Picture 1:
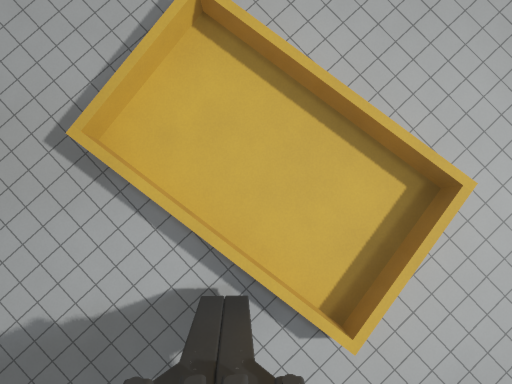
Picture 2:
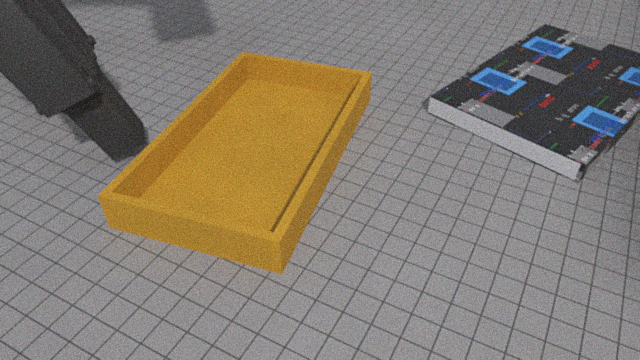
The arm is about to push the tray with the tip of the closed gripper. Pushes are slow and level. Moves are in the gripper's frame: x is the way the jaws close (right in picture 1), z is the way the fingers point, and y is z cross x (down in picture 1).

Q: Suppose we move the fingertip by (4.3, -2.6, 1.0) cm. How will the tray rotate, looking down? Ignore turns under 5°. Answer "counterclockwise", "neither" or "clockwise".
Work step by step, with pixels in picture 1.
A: The push goes from (225, 315) to (332, 241).
In picture 1, it goes mostly right.
The center of mass is at (270, 163).
The push's line passes below the center of mass.
Pushing right, below the center of mass, turns it counterclockwise.
Answer: counterclockwise

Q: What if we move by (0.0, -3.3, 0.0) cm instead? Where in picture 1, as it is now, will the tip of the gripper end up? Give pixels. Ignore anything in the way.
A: (222, 237)

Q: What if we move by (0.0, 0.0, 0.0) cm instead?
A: (226, 315)

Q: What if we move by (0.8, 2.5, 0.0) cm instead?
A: (247, 367)
